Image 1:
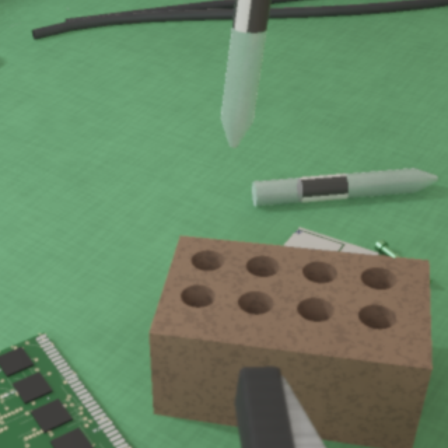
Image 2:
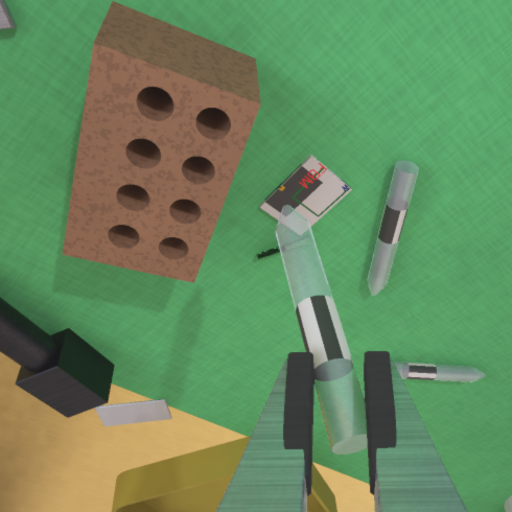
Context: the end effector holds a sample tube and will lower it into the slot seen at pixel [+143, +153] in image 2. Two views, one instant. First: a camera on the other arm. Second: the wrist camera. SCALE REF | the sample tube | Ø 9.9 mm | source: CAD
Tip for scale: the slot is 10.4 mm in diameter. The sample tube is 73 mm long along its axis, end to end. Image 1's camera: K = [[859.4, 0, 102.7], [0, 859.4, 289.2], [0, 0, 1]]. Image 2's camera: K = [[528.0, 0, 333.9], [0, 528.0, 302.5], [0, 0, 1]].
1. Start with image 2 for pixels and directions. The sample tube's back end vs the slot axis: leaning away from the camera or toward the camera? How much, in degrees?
7 degrees away

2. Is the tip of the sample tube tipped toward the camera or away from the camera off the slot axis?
toward

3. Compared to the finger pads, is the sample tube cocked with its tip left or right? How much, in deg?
14 degrees left

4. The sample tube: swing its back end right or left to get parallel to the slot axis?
left

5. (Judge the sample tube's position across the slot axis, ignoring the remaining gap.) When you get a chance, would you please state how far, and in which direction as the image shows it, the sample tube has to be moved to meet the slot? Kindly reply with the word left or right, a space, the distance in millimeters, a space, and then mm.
left 42.1 mm

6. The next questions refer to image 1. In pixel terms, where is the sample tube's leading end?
x=233, y=146

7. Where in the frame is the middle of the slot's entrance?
x=255, y=302

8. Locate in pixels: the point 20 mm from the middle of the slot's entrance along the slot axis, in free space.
x=258, y=249

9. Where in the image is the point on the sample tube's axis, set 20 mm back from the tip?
x=241, y=83

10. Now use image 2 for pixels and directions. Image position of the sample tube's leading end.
x=286, y=208

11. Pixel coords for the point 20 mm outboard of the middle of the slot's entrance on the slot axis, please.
x=136, y=190

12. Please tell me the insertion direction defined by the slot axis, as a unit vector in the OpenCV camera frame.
[-0.15, -0.71, 0.69]

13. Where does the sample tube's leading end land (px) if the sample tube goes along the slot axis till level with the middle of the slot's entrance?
x=279, y=158

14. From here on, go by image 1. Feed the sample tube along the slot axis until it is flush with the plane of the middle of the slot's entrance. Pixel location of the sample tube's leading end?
x=231, y=218
